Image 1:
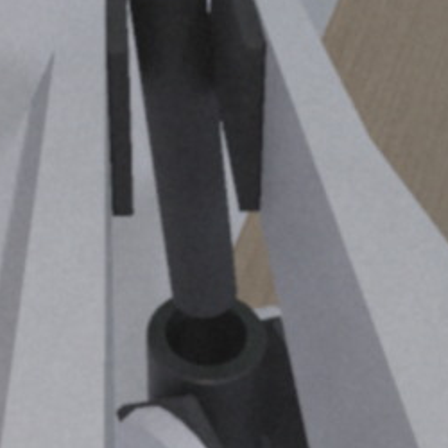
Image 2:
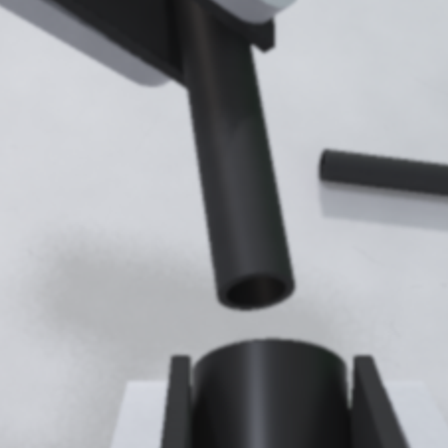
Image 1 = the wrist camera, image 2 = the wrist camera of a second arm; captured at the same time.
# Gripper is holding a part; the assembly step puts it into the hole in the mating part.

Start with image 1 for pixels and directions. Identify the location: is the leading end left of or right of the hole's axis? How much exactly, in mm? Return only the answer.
0.3 mm left
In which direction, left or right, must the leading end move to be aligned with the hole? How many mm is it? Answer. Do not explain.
0.3 mm right
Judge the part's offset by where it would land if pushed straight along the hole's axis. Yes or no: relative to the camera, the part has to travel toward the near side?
No
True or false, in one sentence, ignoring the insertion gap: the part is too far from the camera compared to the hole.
False, it is not too far from the camera.
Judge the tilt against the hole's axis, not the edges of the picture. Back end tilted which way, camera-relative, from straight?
Toward the camera.
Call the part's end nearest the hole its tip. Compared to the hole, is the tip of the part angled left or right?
Right.
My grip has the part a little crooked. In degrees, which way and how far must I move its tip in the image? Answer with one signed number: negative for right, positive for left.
5°
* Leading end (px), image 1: (204, 290)
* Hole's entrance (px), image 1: (205, 332)
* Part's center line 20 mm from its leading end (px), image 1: (191, 189)
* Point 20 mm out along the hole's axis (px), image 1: (206, 230)
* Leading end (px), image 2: (256, 292)
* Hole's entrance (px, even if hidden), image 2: (269, 369)
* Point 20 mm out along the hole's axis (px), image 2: (266, 227)
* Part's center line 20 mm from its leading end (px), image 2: (234, 160)
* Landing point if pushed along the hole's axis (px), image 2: (257, 366)
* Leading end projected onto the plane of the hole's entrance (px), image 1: (203, 340)
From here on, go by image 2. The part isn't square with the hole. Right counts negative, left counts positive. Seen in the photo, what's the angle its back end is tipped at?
7°
